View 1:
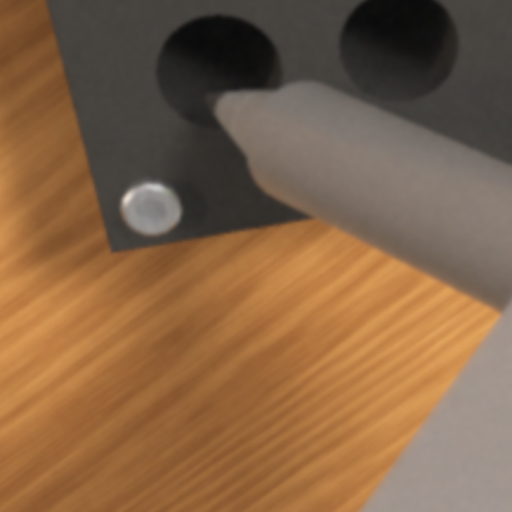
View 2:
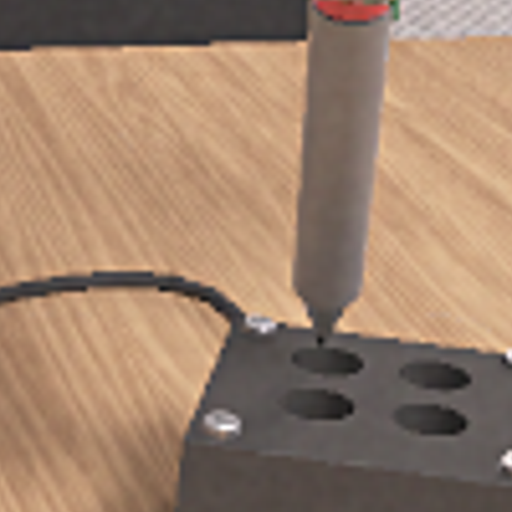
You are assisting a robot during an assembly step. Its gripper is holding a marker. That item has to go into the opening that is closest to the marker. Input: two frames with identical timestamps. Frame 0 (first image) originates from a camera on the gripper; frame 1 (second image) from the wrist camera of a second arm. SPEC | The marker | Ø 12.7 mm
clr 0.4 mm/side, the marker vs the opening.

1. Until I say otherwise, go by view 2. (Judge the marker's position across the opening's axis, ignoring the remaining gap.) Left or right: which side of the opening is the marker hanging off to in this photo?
left

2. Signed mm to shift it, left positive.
-1.6 mm

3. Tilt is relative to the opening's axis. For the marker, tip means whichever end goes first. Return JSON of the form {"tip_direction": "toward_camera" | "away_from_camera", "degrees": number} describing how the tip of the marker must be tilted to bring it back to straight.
{"tip_direction": "toward_camera", "degrees": 29}

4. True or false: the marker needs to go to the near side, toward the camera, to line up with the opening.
True

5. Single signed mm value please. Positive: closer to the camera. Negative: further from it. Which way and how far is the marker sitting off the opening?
-1.7

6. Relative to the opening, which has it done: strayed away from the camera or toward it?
away
